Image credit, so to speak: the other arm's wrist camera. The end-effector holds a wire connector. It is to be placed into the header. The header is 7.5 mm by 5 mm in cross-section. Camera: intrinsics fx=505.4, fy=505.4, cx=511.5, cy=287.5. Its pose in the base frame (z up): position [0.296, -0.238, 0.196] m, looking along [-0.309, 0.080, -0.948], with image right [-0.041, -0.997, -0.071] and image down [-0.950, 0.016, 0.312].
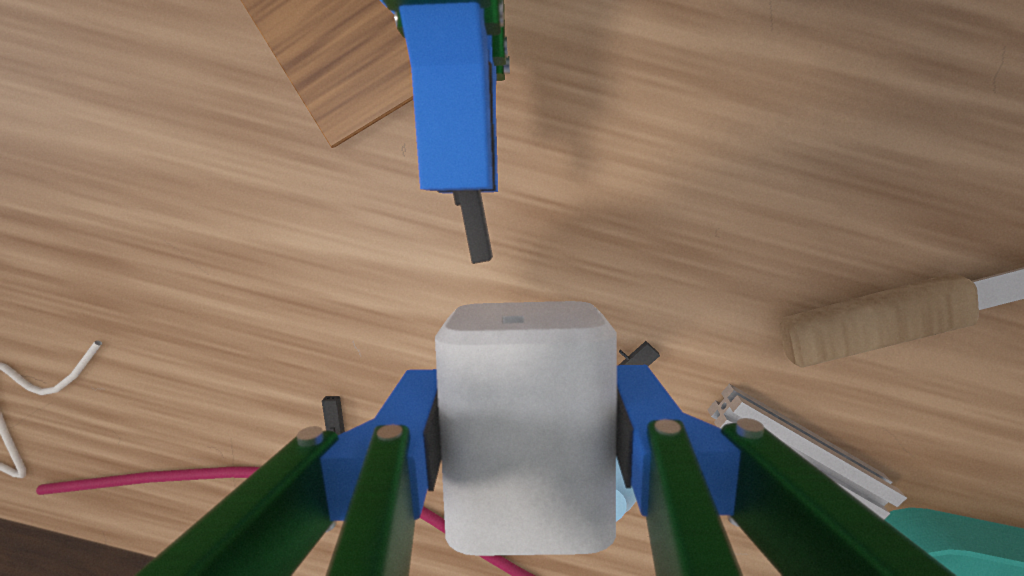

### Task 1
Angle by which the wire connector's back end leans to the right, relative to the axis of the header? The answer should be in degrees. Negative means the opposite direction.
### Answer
-8.6
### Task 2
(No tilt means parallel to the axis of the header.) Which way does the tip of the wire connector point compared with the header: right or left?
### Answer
Right
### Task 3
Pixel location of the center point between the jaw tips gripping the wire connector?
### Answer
(463, 190)
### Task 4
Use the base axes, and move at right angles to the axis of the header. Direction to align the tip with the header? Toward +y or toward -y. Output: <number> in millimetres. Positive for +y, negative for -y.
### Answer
-7.0
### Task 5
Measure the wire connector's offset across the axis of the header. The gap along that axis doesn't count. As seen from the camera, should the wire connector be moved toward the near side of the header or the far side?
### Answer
near
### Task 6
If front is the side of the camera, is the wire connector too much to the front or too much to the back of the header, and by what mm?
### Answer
Too much to the back, 6.1 mm.
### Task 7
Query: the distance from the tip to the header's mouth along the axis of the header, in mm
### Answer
12.8
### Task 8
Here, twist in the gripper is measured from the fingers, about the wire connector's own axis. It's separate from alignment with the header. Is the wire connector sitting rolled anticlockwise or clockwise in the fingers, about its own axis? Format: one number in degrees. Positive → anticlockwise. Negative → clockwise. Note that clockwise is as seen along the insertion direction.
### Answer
0.0
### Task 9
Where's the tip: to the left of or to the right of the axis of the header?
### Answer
Left
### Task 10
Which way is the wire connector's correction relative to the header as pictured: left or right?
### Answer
Right
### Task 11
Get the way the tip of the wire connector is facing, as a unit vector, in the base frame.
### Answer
[-0.98, -0.15, 0.15]
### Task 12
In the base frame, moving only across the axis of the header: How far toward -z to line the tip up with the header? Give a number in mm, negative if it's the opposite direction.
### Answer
-5.3
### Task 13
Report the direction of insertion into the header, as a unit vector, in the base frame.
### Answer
[-0.99, 0.00, 0.16]
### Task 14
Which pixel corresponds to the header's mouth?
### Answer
(512, 319)
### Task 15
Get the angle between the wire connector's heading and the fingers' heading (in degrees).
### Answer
8.6
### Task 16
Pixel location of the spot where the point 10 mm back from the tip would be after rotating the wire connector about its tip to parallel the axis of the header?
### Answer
(481, 217)
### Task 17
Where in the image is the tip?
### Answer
(482, 261)
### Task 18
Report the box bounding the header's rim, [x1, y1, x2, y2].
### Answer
[501, 315, 523, 323]
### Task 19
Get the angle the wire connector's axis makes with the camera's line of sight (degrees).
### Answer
84.9
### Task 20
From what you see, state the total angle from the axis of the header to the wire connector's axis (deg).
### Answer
8.6
